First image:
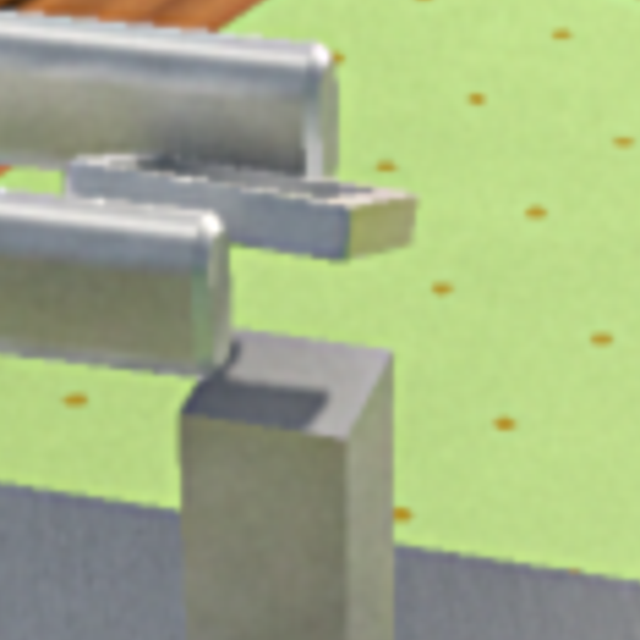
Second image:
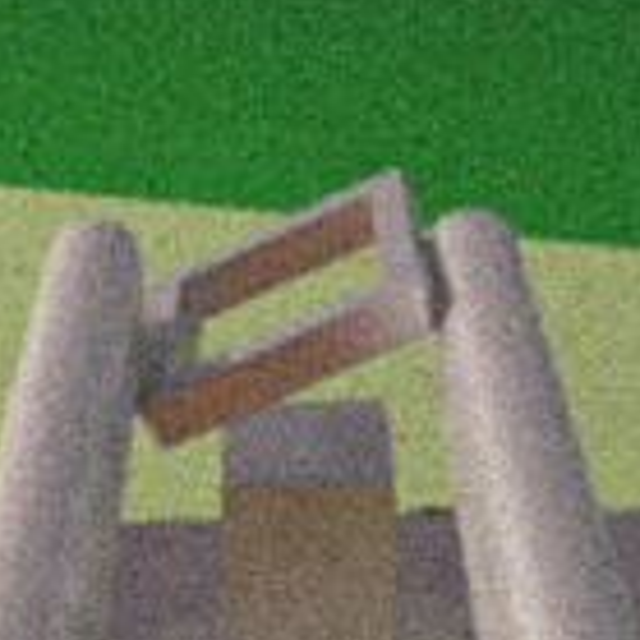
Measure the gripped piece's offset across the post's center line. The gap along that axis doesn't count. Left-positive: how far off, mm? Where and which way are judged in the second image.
0.7 mm

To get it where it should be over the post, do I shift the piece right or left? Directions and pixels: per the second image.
right

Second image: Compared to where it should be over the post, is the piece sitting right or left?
left

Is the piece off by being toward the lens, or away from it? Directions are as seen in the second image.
Toward the lens, 4.3 mm.

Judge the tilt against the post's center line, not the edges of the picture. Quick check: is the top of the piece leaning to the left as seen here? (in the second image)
Yes.

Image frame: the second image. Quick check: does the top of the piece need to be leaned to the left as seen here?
No.

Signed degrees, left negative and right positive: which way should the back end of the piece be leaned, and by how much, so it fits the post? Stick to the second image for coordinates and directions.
+25°
